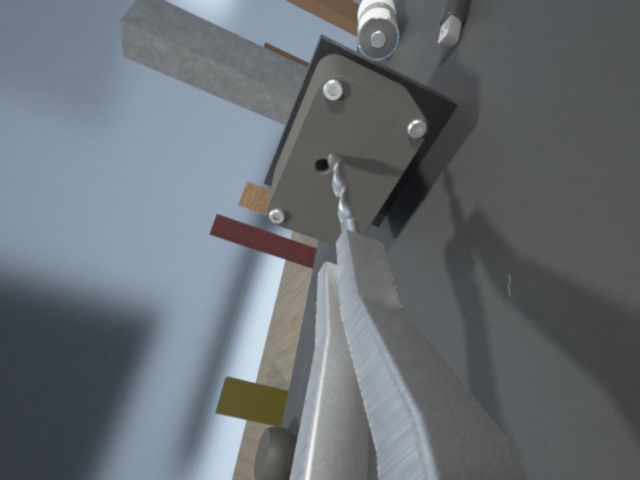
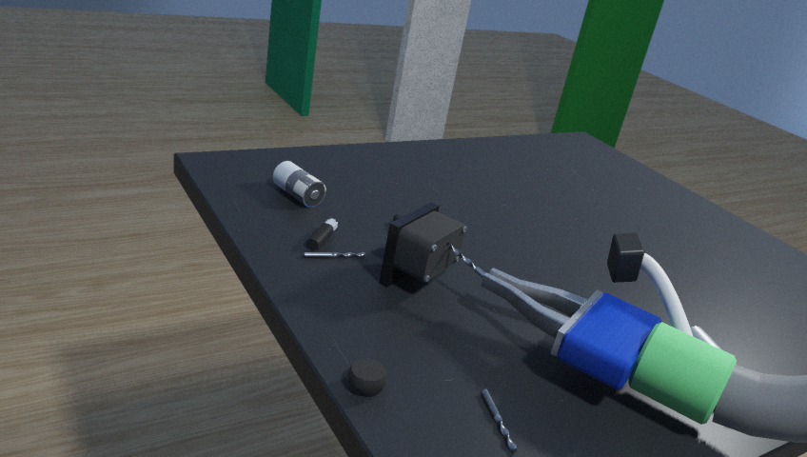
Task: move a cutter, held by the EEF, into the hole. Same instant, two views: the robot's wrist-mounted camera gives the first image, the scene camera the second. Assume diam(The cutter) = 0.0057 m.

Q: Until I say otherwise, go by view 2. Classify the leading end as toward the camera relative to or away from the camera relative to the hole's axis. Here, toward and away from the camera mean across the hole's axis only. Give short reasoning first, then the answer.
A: View 2: leading end at [450, 246], hole at [447, 245]
View 1: leading end at [334, 157], hole at [323, 166]
Let g be the gap along the axis, d the offset away from view 2's camera, and s the offset downward in view 2
s ≈ -0.9 mm
In view 2 it looks 2.9 mm out along the axis: 0.93 g + 0.38 d = 2.9
In view 1 it looks 4.4 mm across the axis (right is positive): 0.83 d + 0.56 s = 4.4
Solving: g = 0.7 mm, d = 5.9 mm
Answer: Away
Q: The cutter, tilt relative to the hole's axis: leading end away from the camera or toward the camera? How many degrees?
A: Away, 2°
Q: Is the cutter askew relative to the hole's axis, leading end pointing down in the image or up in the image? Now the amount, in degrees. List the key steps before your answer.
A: Leading end at [450, 246]
30 mm back along its center line: [472, 265]
If it were straight, that would be at [476, 258]
The difference has a component of 7.6 px down in the image
At about 1.05 px/mm, that's 7.6 / 1.05 = 7.2 mm
Its tail end leans asin(7.2 / 30) = 14° that way, so its leading end points up in the image
Answer: Up, 14°
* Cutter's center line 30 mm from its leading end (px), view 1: [346, 212]
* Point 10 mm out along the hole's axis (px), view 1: [323, 178]
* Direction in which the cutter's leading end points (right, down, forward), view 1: [-0.11, -0.76, 0.64]
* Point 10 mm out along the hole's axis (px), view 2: [455, 249]
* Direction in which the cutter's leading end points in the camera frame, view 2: [-0.66, -0.59, 0.46]
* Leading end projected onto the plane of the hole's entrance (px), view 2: [449, 245]
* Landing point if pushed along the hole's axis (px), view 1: [334, 156]
